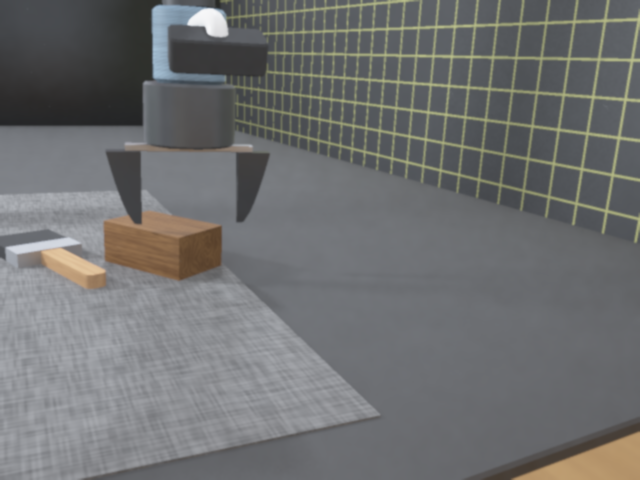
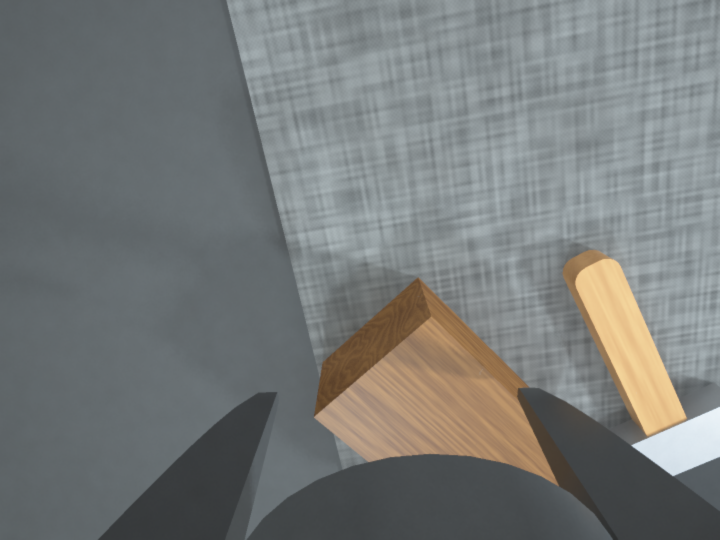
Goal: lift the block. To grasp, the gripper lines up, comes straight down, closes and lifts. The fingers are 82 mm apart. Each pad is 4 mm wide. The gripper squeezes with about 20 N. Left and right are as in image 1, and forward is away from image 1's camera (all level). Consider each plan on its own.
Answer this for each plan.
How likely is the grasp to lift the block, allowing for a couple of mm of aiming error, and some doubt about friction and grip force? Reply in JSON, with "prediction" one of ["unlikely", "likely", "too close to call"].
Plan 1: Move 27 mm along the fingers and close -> {"prediction": "unlikely"}
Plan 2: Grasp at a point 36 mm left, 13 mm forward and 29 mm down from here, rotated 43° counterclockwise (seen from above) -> {"prediction": "likely"}
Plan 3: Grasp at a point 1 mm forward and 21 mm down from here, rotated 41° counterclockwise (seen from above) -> {"prediction": "likely"}
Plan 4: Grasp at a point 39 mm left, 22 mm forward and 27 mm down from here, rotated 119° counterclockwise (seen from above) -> {"prediction": "unlikely"}
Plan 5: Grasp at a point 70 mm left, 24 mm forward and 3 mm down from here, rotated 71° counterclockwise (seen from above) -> {"prediction": "unlikely"}
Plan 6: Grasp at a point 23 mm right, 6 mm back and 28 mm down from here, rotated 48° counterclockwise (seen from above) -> {"prediction": "unlikely"}
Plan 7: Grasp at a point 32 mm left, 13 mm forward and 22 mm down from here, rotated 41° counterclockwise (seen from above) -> {"prediction": "likely"}
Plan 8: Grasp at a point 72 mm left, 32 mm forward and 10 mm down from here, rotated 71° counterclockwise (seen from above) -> {"prediction": "unlikely"}
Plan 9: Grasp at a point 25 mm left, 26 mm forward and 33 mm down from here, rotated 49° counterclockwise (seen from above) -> {"prediction": "likely"}
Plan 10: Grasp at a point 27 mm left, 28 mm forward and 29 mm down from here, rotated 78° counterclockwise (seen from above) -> {"prediction": "unlikely"}
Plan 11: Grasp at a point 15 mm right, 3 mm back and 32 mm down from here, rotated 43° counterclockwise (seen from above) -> {"prediction": "too close to call"}
